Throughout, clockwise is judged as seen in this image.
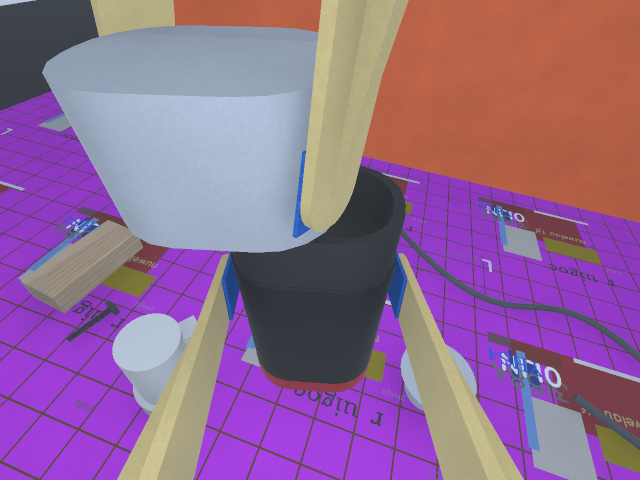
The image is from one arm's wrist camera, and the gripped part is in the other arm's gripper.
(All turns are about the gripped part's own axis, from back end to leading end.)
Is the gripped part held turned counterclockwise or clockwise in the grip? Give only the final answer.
Counterclockwise

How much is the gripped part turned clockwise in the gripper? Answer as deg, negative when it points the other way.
-31.8

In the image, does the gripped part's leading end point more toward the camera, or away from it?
Away
